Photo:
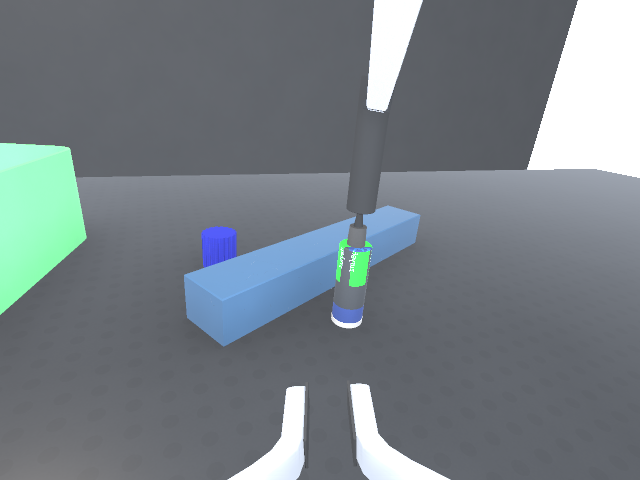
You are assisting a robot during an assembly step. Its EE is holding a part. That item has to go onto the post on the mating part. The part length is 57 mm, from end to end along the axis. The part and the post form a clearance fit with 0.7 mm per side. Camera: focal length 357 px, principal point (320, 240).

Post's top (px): (359, 213)
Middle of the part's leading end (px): (360, 209)
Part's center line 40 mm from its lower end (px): (372, 120)
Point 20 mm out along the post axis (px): (365, 171)
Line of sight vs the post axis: 72 degrees
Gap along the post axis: 2.1 mm
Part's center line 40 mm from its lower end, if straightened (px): (372, 120)
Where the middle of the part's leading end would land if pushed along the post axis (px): (360, 213)
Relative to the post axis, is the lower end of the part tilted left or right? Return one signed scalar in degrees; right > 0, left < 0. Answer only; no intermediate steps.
0
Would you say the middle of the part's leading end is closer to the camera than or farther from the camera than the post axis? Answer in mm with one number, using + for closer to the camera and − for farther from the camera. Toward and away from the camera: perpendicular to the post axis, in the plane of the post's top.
0.5
